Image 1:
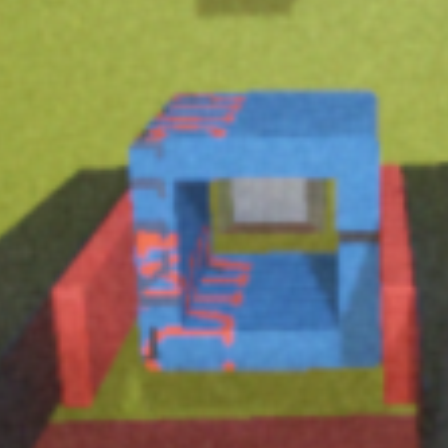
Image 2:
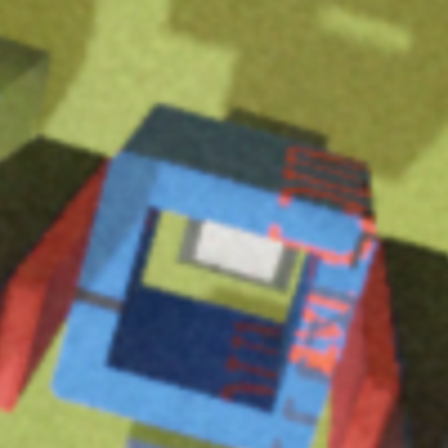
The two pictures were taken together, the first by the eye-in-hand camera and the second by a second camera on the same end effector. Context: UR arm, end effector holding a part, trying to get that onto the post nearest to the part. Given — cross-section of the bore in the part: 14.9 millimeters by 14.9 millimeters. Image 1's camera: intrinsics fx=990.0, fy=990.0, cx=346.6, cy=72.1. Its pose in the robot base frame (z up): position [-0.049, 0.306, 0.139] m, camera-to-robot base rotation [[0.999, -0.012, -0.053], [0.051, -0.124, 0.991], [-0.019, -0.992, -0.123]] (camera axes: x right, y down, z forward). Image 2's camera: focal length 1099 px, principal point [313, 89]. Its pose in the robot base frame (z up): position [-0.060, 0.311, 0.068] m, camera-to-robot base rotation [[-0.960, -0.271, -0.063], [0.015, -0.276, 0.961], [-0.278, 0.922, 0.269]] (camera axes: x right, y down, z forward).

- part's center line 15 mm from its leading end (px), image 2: [217, 292]
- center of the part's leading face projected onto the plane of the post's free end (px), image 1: [277, 187]
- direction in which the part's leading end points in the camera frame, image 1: [0.02, -0.20, 0.98]
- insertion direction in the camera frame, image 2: [0.07, -0.26, 0.96]
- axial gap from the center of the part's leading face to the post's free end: 1 mm
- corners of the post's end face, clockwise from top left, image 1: [231, 151], [304, 149], [306, 221], [233, 222]
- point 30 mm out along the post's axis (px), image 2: [190, 388]
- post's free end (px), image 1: [268, 186]
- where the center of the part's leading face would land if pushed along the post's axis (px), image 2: [235, 230]
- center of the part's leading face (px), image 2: [233, 235]
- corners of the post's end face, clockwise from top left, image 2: [215, 186], [293, 209], [271, 280], [195, 258]
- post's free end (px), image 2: [243, 234]
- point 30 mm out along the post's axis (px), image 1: [243, 273]
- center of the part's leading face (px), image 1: [276, 189]
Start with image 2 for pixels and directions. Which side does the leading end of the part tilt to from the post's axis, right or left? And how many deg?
left, 2 degrees
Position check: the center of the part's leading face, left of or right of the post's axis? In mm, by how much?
left, 1 mm
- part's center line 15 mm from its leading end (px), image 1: [262, 238]
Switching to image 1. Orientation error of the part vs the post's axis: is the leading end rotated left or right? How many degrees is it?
right, 2 degrees
